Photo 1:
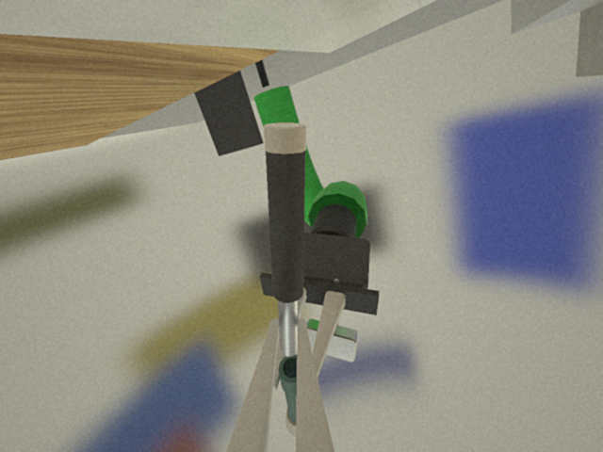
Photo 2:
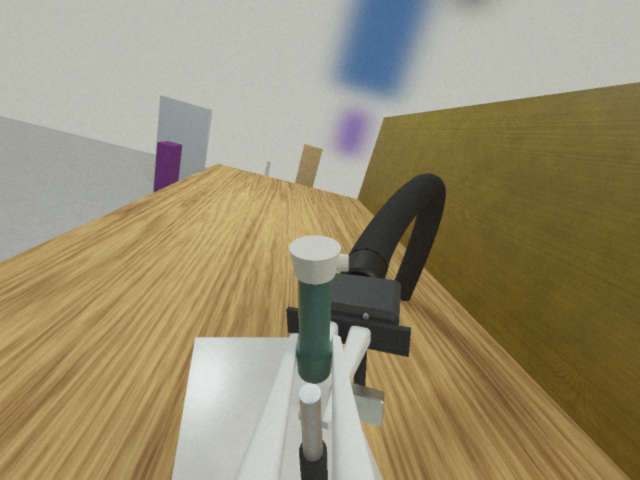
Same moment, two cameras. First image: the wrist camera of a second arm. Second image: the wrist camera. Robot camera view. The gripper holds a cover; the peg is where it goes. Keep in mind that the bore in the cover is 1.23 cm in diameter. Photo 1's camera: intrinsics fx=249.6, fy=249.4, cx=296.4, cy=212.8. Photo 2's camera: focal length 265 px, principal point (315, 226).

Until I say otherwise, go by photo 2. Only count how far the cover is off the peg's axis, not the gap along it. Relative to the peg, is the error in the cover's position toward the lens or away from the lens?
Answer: Away from the lens
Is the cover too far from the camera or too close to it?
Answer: Too far from the camera, by 2.1 mm.
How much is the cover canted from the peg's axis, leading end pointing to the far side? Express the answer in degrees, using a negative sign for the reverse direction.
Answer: 6
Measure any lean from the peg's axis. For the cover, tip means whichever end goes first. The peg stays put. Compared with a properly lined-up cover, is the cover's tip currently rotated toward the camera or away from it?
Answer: The tip is rotated 6° away from the camera.
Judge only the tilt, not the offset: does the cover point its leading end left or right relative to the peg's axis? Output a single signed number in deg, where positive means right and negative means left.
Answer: -2
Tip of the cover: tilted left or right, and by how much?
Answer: Left by 2°
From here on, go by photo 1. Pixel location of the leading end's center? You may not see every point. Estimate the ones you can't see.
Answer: (292, 367)
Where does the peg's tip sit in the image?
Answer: (289, 347)
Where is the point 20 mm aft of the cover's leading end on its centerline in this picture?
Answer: (294, 384)
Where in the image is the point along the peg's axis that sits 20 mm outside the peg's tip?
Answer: (289, 368)
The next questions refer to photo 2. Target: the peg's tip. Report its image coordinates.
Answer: (309, 393)
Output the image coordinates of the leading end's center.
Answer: (314, 368)
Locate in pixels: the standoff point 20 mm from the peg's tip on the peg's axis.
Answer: (308, 363)
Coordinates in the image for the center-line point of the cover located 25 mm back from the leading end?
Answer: (314, 331)
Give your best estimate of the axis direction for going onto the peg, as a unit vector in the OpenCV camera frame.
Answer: [0.03, 0.95, 0.32]
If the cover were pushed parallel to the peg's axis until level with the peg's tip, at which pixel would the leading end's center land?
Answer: (315, 389)
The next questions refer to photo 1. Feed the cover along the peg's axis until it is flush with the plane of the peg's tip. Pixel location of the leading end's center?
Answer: (292, 352)
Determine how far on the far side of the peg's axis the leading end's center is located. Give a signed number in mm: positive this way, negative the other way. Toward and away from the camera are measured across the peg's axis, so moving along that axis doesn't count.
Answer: -3.1
